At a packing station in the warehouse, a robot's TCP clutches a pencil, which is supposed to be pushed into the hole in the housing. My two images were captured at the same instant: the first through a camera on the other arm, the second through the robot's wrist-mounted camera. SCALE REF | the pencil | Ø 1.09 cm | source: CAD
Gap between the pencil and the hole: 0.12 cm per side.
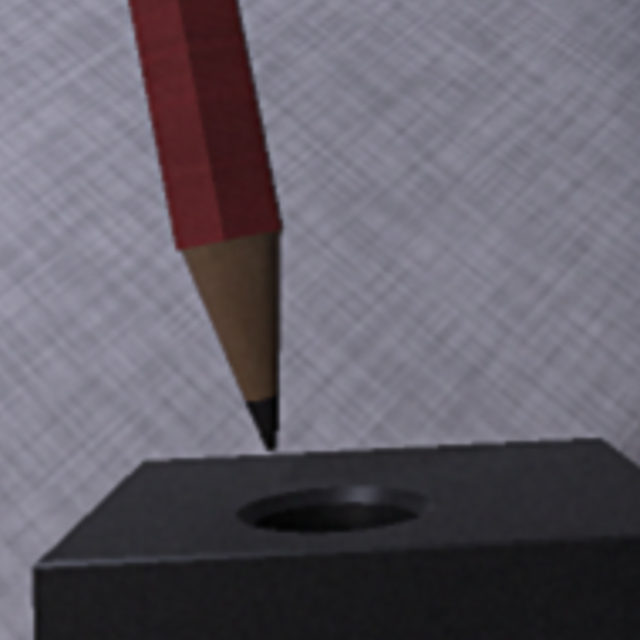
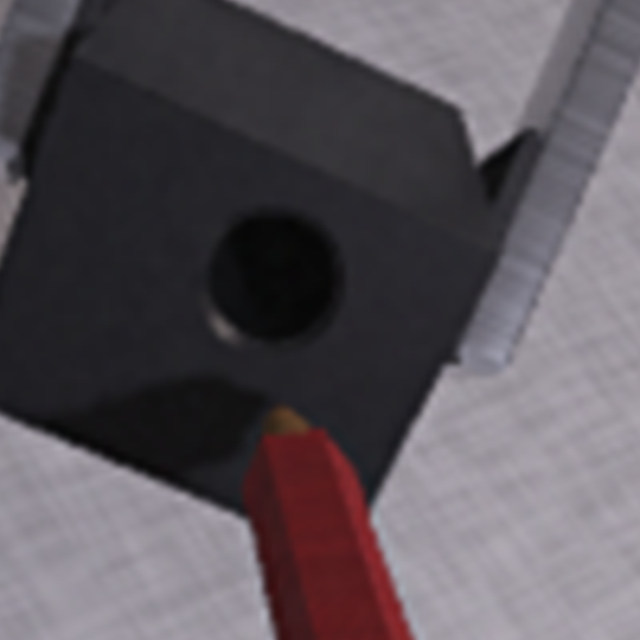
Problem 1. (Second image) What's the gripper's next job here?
Tilt the pencil's tail end 8.3° left, pivoting on its leading end. Move the pencil 2.2 mm left and 12.1 mm closer to the camera. Then guide it straight in.
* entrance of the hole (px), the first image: (334, 507)
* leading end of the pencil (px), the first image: (272, 449)
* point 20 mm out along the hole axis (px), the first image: (320, 252)
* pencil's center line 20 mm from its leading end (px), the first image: (229, 229)
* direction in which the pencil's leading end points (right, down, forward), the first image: [0.20, 0.98, -0.08]
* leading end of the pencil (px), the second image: (276, 406)
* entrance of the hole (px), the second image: (270, 281)
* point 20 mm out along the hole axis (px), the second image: (262, 341)
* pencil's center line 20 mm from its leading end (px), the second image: (298, 482)
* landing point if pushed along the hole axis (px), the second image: (277, 397)
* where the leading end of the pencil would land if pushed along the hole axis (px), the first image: (273, 482)
